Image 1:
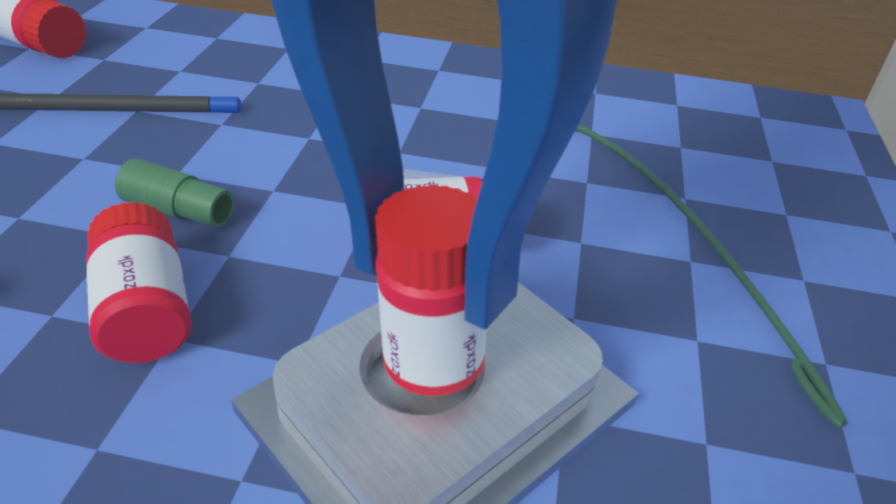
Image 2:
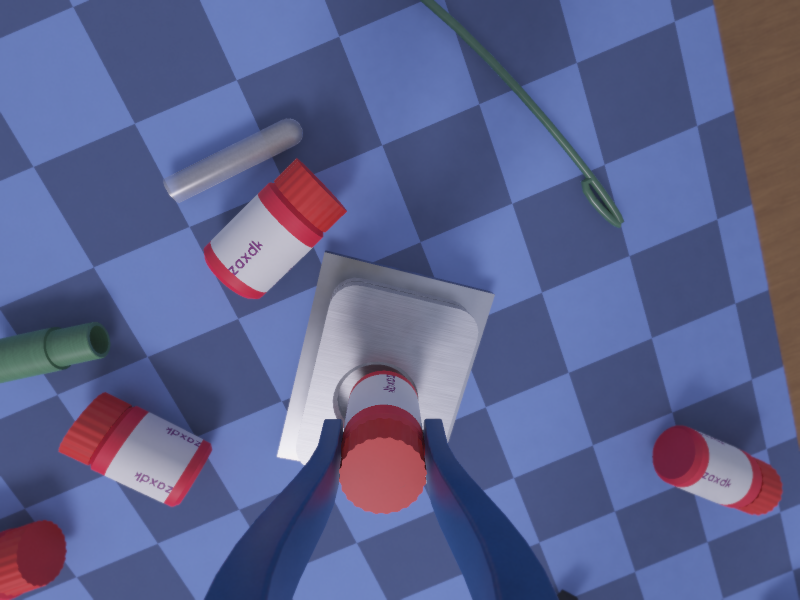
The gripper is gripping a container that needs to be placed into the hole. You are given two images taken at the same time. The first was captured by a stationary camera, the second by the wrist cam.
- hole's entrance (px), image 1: (422, 364)
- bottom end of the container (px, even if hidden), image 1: (434, 361)
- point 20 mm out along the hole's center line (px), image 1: (424, 316)
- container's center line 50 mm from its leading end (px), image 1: (432, 220)
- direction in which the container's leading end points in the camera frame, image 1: [-0.01, 0.78, 0.63]
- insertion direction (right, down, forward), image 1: [-0.06, 0.76, 0.65]
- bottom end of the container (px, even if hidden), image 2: (383, 400)
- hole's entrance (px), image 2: (375, 401)
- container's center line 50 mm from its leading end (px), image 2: (382, 473)
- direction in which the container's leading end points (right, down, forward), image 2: [-0.03, -0.25, 0.97]
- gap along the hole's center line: 2.4 mm
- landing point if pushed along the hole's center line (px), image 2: (383, 398)
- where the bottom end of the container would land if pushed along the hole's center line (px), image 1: (434, 366)
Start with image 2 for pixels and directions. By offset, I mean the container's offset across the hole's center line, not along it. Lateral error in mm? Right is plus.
3.2 mm
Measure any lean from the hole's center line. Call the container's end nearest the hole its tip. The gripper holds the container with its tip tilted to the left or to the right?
The tip is tilted to the right.
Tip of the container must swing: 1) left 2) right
1
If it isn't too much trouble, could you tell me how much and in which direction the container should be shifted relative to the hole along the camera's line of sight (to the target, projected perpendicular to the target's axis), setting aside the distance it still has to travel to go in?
1.3 mm away from the camera
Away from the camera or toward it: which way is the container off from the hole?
toward
